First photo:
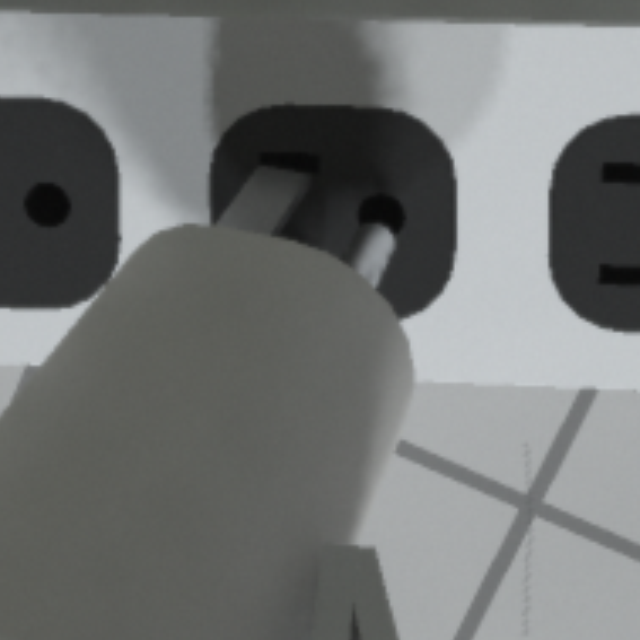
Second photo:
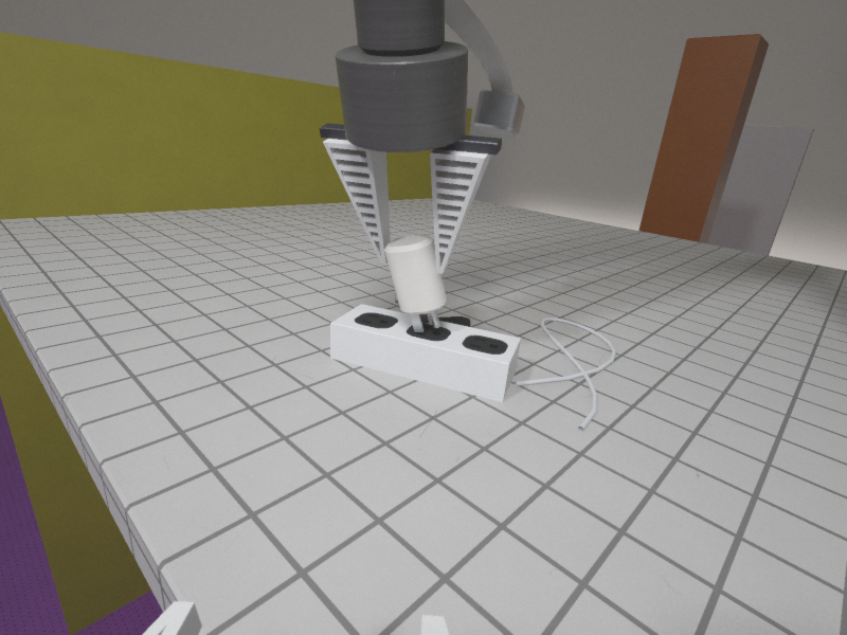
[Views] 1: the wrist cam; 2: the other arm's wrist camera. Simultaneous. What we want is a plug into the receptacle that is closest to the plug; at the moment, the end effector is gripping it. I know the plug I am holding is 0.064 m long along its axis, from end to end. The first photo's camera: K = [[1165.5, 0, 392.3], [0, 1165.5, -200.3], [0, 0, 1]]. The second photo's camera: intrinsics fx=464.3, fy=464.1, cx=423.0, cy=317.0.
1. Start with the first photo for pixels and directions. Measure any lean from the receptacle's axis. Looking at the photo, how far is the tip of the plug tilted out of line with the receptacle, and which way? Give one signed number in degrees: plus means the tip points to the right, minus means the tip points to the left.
13°

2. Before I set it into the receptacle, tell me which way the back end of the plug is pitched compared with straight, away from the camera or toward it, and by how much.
Away from the camera by 13°
